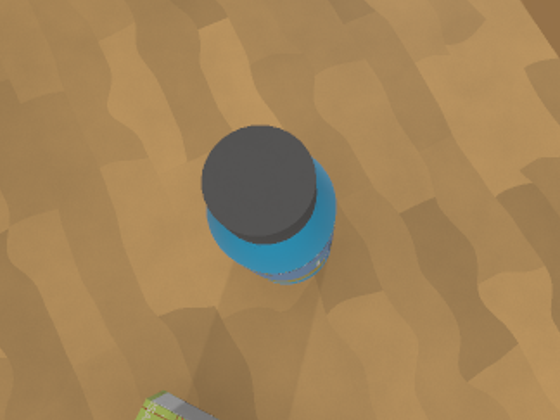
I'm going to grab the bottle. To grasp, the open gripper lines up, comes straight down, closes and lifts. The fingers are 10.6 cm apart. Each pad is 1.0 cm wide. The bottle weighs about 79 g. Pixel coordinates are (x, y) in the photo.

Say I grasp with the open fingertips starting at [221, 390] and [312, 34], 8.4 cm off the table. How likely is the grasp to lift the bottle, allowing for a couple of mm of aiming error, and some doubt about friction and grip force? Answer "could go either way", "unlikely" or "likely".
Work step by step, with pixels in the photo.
Way in: clear.
The fingers overlap it by 2.2 cm from their tips.
Width at the pads: 3.0 cm
Once gripped, the pads press on it about 25° from head-on.
Weight: about 79 g
Center of mass: [278, 220], 0.1 cm horizontally from the middle of where it's gripped
The pads can hold that.
Answer: likely
